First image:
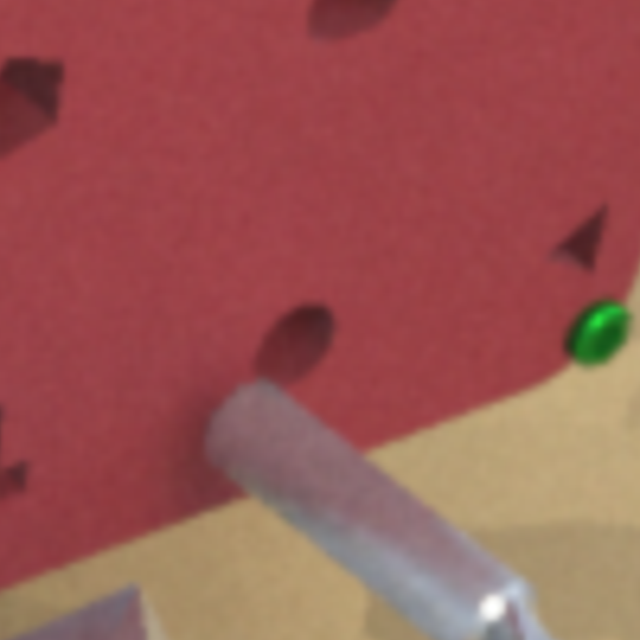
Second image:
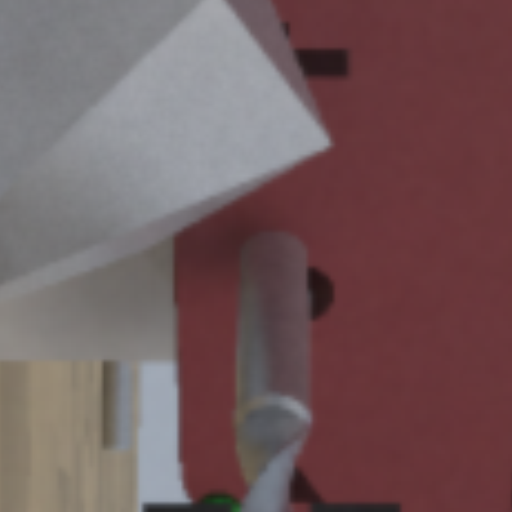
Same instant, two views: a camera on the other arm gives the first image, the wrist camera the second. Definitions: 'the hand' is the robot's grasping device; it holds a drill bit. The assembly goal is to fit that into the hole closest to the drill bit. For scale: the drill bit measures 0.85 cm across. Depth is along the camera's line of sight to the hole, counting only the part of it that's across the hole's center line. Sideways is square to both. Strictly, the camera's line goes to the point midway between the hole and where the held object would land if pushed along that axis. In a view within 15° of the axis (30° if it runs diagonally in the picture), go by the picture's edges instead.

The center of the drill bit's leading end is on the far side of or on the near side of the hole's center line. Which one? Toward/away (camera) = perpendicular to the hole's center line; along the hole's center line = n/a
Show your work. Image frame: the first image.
The first image: leading end at x=235, y=418, hole at x=294, y=346
The second image: leading end at x=273, y=254, hole at x=300, y=294
Let g be the gap along the axis, d the offset away from the first image's camera, and s the offset downward in the first image
s ≈ 8.0 mm
In the first image it looks 0.2 mm out along the axis: 0.81 g + 0.58 d - 0.01 s = 0.2
In the second image it looks -3.2 mm across the axis (right is positive): -0.76 d - 0.65 s = -3.2
Solving: g = 2.2 mm, d = -2.6 mm
Answer: near side
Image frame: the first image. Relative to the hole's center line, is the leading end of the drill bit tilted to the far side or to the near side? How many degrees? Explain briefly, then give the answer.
Leading end at x=235, y=418
30 mm back along its center line: x=482, y=614
If it were straight, that would be at x=463, y=619
The difference has a component of 10.8 px to the far side
At about 6.44 px/mm, that's 10.8 / 6.44 = 1.7 mm
Its back end leans asin(1.7 / 30) = 3° that way, so its leading end points to the near side
Answer: near side, 3°
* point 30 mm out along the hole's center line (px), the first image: x=524, y=541
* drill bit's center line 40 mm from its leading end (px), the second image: x=272, y=472
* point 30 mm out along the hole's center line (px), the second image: x=305, y=437
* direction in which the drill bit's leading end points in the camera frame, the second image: [0.02, -0.52, 0.86]
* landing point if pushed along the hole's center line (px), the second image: x=273, y=244
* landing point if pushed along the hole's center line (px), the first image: x=219, y=404
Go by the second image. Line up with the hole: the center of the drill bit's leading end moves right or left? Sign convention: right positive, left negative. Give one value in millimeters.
3.3
